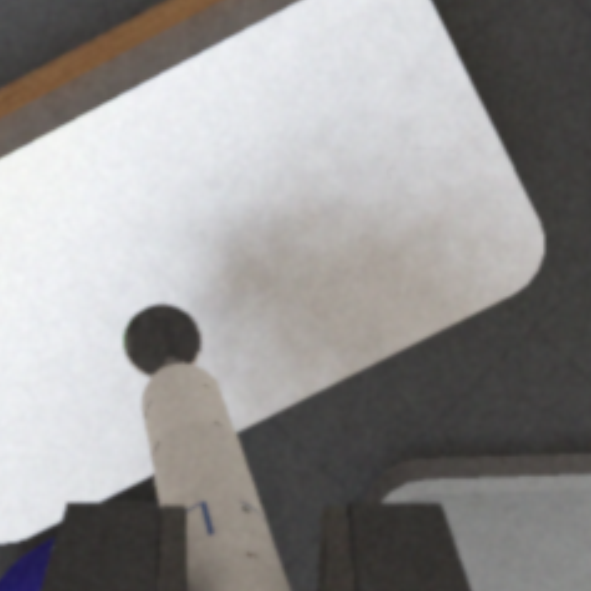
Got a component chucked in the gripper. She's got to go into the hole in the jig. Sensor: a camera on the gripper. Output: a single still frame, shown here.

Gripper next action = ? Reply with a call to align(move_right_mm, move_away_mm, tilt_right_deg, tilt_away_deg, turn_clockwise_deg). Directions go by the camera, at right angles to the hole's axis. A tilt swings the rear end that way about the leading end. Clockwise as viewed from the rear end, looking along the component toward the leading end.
align(-1.2, 3.2, -6, 0, 0)
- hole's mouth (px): [162, 342]
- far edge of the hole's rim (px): [159, 378]
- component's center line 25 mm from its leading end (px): [188, 427]
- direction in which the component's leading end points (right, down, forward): [-0.09, -0.25, 0.96]
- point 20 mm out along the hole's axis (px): [158, 389]
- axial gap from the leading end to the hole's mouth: 18.4 mm
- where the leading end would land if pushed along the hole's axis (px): [172, 318]
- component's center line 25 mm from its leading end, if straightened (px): [165, 427]
